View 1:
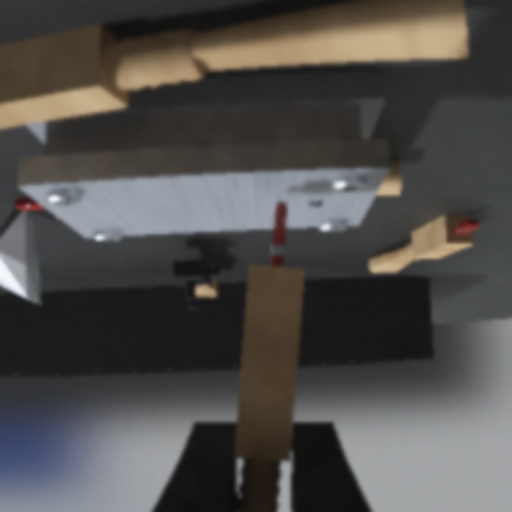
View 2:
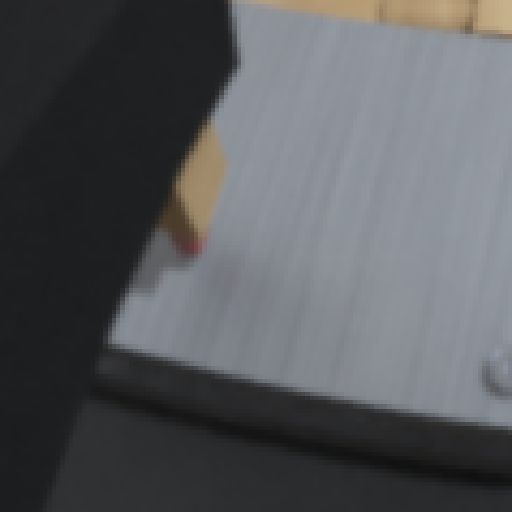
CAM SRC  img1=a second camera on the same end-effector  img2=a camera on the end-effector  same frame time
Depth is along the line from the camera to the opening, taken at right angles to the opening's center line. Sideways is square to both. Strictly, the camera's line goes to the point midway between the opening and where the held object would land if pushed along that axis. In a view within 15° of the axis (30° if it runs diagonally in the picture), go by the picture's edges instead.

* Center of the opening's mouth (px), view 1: (316, 203)
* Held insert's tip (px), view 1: (281, 203)
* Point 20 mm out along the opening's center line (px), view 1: (321, 323)
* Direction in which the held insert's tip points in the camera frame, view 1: [0.08, -0.99, 0.07]
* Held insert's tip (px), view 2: (197, 244)
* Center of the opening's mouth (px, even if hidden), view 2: (181, 157)
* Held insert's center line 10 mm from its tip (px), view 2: (174, 194)
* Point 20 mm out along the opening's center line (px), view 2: (115, 41)
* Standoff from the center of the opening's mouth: 2 mm
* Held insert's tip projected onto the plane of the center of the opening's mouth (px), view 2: (203, 254)
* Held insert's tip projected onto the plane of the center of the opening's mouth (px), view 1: (281, 190)
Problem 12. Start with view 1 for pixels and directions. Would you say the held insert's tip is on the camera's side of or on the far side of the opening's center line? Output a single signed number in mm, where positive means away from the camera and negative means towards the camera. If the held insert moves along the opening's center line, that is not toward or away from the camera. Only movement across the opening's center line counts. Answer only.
-11
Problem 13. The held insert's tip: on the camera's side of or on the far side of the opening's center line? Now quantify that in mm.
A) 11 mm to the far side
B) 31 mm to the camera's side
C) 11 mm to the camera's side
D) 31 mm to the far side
C
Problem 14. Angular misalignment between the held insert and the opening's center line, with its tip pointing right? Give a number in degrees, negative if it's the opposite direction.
+7
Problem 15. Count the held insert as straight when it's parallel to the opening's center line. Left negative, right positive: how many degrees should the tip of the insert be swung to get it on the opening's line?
-7°
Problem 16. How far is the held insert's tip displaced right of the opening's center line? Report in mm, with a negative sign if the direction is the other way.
-5
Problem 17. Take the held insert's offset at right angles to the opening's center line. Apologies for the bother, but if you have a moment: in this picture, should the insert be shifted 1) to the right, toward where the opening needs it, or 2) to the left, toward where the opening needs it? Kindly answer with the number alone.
1
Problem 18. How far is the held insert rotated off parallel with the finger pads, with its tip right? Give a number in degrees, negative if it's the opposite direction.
+5
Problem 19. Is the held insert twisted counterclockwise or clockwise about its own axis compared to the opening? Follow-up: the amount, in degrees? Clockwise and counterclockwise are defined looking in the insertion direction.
Unclear from this view: somewhere between 21° clockwise and 7° counterclockwise. I'd look again from closer, or from another side.
